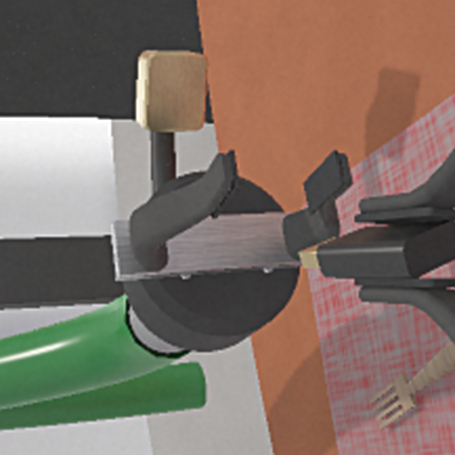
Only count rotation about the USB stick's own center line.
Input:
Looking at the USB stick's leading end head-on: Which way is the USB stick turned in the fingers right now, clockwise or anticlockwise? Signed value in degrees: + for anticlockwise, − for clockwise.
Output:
-20
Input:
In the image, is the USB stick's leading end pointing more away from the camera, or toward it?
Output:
Away
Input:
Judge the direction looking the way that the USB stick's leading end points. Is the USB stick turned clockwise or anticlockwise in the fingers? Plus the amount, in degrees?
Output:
20° anticlockwise
